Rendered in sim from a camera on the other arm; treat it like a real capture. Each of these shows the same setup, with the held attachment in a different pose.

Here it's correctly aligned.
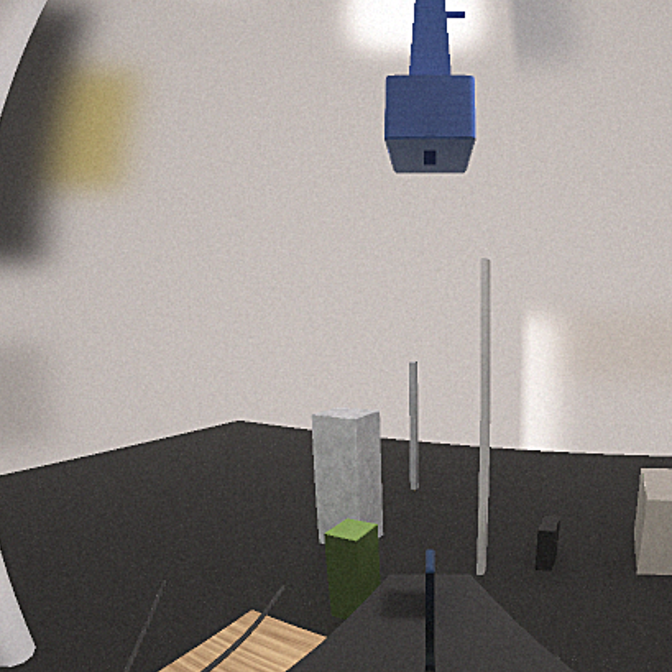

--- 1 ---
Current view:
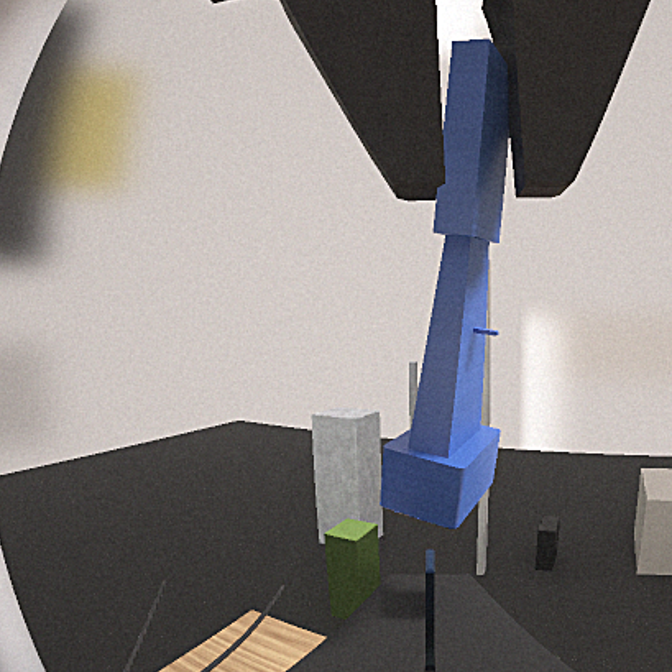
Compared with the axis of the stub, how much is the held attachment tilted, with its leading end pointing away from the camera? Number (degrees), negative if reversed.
5
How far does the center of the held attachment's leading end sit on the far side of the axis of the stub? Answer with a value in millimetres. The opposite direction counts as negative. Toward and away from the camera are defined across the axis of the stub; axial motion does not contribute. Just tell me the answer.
-0.4
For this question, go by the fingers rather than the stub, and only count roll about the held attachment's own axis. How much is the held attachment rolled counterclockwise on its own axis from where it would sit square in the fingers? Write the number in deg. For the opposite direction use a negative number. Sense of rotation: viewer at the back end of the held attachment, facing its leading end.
-24
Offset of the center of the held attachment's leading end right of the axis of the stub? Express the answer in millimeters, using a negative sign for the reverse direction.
1.4
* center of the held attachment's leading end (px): [440, 494]
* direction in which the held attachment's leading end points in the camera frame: [-0.10, 0.98, 0.19]

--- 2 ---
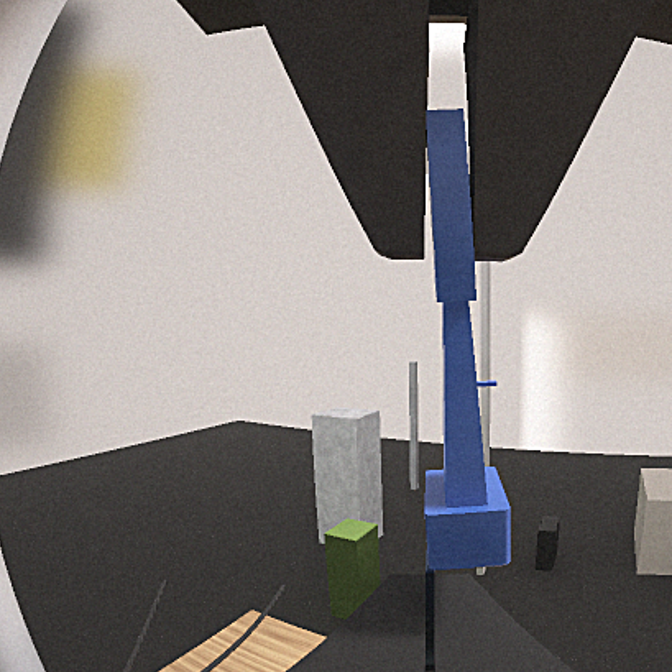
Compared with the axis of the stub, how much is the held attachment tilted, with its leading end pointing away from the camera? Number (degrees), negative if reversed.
1
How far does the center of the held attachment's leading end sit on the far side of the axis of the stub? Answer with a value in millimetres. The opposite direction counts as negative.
0.9
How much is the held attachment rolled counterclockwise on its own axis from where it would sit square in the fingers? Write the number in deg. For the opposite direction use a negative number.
0
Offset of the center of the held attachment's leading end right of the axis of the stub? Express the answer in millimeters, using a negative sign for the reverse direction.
5.4
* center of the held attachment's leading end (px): [465, 540]
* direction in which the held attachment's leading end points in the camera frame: [0.06, 0.99, 0.11]

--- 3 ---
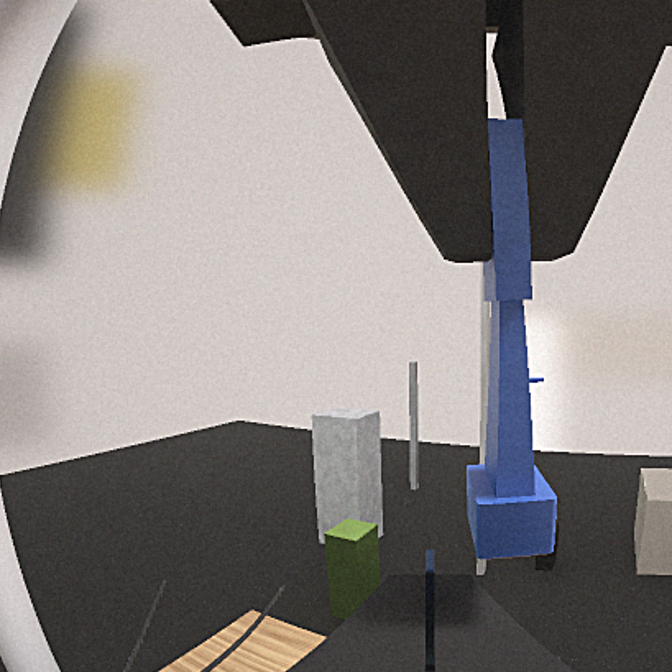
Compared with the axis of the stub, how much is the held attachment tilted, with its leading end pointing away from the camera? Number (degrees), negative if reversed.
0
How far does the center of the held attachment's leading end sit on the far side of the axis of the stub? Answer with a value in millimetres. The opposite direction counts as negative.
4.0
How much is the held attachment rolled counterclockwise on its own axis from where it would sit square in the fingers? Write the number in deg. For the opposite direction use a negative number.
1
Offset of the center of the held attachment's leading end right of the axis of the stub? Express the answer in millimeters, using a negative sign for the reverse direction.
11.7
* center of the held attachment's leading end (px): [507, 532]
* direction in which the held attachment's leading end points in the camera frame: [0.03, 0.99, 0.10]

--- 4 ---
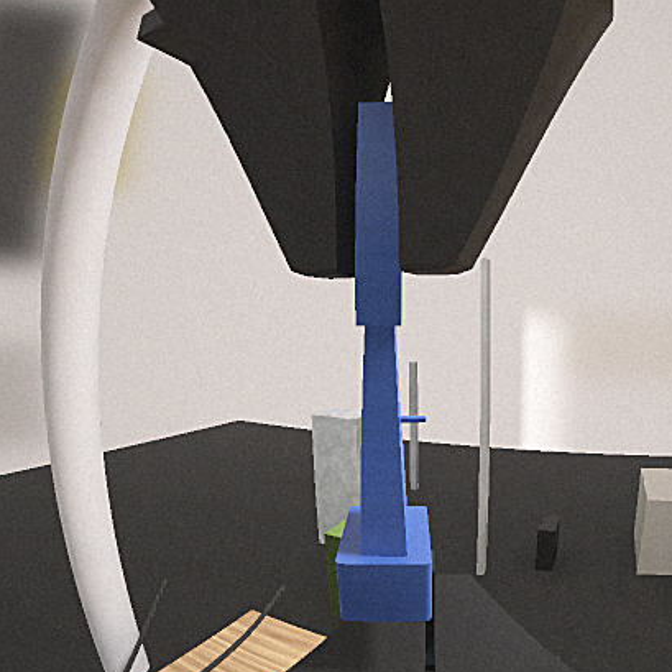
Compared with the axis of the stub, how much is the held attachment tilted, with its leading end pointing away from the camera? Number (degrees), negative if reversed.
0
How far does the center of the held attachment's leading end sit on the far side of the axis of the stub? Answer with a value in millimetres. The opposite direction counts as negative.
-7.8
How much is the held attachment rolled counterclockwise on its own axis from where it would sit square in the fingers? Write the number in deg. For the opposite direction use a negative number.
21
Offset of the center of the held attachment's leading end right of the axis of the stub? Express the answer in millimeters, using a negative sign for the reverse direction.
-6.1
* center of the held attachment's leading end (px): [388, 586]
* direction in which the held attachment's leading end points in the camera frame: [0.00, 0.99, 0.11]

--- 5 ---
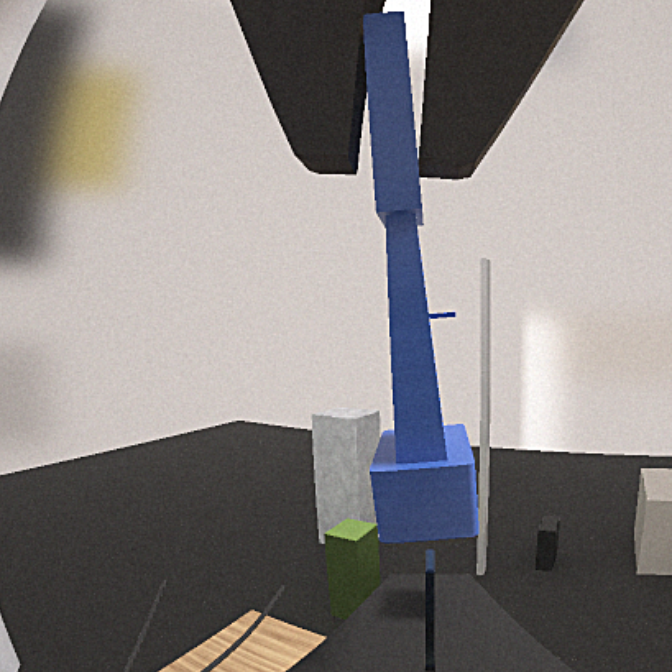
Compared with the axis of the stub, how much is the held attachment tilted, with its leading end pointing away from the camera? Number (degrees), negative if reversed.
0
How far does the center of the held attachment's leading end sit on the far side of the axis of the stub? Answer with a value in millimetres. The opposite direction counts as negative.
-8.8
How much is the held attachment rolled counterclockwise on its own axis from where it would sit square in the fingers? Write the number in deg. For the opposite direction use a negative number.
0
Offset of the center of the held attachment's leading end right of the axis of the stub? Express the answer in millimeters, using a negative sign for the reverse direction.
-0.1
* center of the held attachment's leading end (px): [429, 510]
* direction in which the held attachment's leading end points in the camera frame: [0.09, 0.99, 0.11]
